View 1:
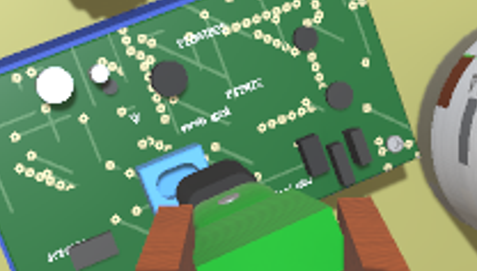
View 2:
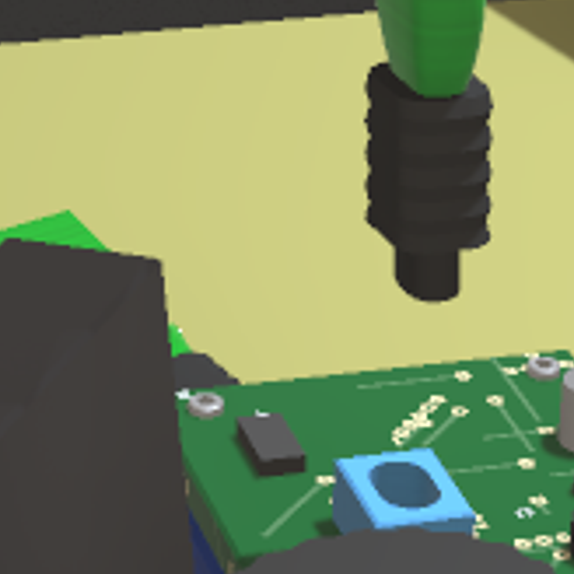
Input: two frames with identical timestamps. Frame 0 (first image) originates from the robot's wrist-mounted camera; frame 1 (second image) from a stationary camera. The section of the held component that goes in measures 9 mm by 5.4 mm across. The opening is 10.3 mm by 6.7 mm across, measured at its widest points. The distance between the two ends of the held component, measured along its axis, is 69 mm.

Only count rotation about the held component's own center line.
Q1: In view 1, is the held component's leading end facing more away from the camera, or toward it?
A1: away

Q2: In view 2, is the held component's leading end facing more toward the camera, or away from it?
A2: away

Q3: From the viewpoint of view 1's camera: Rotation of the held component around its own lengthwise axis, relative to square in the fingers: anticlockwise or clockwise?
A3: anticlockwise
